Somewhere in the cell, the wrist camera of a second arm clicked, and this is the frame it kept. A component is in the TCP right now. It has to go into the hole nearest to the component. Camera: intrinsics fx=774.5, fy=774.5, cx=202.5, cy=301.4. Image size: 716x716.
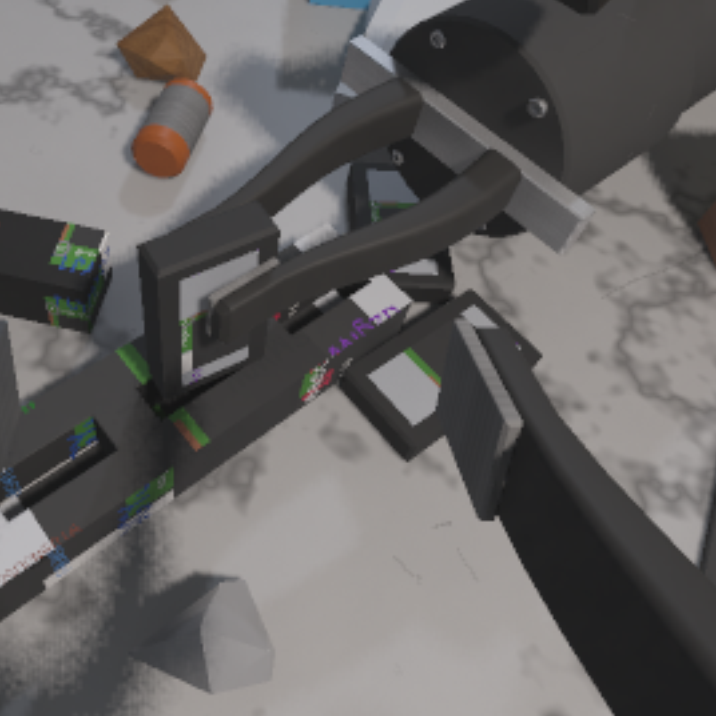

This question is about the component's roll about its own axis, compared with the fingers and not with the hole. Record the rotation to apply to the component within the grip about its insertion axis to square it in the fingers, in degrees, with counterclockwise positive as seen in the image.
+10°
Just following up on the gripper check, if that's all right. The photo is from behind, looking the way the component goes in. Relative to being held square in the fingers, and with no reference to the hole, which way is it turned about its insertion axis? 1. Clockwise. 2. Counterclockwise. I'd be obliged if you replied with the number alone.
1
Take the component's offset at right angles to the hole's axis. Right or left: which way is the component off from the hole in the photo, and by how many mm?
Right, 2.9 mm
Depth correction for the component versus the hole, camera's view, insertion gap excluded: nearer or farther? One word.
nearer
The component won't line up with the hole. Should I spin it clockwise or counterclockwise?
Spin it 10° counterclockwise.
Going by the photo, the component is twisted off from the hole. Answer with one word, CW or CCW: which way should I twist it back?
CCW
